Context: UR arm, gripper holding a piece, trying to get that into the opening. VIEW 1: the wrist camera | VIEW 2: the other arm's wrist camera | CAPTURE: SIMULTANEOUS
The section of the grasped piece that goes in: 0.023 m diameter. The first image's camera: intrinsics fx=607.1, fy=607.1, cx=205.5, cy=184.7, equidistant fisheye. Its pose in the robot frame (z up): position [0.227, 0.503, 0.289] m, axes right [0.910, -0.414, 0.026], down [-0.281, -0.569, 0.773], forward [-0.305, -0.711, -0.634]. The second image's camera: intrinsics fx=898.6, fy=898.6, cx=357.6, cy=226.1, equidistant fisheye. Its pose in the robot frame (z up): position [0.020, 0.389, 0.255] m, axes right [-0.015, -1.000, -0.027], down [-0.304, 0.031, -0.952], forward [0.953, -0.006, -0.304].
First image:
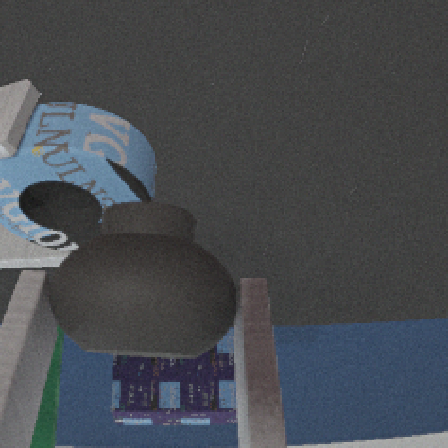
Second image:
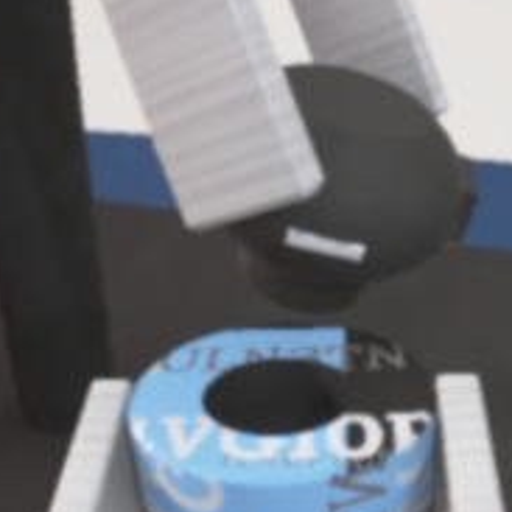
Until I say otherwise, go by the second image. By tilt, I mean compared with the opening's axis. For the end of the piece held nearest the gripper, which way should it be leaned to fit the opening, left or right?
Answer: left
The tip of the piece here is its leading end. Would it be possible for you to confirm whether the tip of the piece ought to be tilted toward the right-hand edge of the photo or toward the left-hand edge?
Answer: It ought to be tilted toward the right-hand edge.
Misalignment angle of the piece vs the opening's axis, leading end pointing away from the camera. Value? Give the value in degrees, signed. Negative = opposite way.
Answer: 11
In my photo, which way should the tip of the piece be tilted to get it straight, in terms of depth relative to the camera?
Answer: Toward the camera
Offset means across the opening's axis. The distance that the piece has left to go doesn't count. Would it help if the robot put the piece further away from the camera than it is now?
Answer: No
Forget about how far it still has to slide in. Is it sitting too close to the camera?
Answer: No
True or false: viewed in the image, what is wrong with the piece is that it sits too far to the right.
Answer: True
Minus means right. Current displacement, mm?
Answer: -4.7 mm
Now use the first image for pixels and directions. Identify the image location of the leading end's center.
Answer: (149, 214)
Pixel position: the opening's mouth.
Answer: (60, 207)
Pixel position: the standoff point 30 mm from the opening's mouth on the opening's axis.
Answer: (43, 306)
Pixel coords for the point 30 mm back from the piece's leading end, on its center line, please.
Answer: (141, 336)
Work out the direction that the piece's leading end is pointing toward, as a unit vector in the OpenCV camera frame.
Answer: [0.04, -0.95, 0.32]
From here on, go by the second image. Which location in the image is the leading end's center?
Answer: (300, 275)
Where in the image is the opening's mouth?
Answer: (278, 394)
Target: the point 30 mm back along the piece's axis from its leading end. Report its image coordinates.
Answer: (345, 122)
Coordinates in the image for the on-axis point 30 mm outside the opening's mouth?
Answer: (266, 206)
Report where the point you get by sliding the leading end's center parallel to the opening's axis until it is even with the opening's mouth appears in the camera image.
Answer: (302, 317)
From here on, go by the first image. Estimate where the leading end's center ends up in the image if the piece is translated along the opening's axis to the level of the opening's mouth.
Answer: (151, 188)
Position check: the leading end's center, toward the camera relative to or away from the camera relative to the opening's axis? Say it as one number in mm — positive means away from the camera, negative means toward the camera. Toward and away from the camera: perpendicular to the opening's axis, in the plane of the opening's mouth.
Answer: -14.1
